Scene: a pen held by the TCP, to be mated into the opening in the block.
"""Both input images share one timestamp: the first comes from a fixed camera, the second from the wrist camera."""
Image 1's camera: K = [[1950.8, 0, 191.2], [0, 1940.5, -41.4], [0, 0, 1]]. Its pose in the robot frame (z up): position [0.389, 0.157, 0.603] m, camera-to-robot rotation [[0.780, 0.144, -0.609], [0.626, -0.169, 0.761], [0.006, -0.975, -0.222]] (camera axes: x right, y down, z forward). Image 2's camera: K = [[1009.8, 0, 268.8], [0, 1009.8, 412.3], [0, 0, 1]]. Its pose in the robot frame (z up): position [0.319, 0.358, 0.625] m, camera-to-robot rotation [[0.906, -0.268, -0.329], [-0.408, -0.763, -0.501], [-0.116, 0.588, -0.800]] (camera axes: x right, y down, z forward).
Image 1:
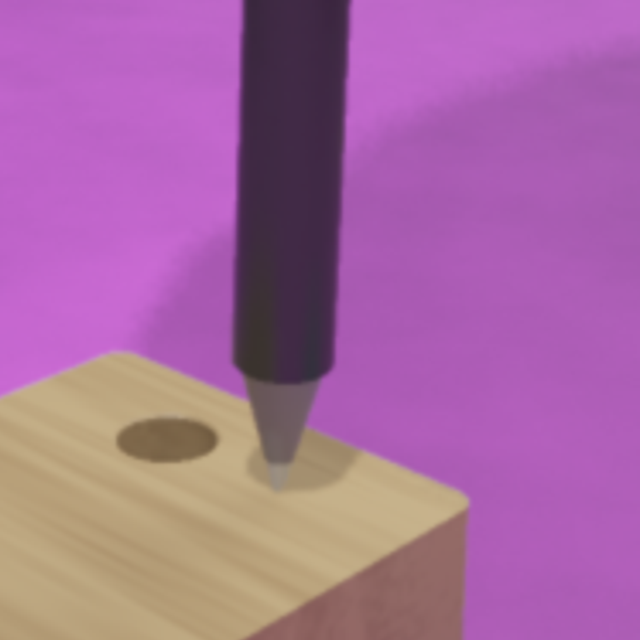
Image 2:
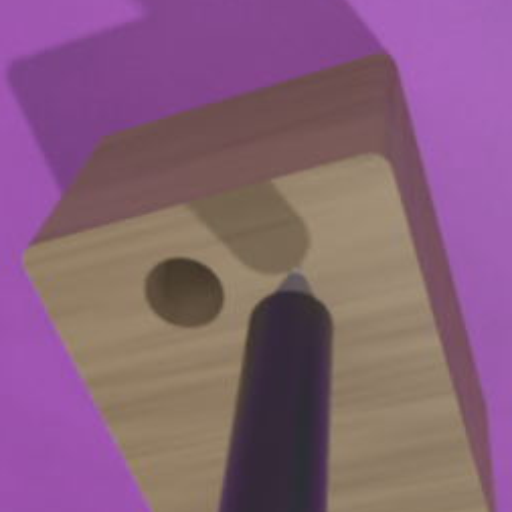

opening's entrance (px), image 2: [183, 294]
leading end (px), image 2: [296, 270]
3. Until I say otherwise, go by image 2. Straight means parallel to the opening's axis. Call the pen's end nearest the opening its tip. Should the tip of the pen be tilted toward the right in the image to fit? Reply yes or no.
yes
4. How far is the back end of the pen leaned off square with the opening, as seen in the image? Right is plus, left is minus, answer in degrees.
3°
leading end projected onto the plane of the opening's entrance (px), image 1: [277, 490]
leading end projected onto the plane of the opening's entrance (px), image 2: [296, 269]
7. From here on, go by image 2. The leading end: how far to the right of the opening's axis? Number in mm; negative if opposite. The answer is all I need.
13.7
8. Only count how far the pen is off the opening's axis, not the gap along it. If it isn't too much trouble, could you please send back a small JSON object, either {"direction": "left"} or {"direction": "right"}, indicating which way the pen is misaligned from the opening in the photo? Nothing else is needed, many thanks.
{"direction": "right"}
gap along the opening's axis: 0.2 mm
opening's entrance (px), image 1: [166, 437]
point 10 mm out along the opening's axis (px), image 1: [167, 351]
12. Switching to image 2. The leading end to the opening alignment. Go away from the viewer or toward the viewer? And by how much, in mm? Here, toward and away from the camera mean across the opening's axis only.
away, 8.8 mm
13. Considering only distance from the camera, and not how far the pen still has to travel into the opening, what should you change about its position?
Move it farther from the camera
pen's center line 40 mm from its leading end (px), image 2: [277, 460]
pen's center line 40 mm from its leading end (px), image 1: [291, 120]
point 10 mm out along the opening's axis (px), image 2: [169, 332]
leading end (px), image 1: [277, 489]
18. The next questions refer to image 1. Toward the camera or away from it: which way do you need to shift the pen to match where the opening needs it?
Away
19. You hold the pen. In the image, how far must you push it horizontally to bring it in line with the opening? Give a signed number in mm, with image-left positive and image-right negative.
+11.6 mm
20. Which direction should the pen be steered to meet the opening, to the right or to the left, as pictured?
It should be steered to the left.
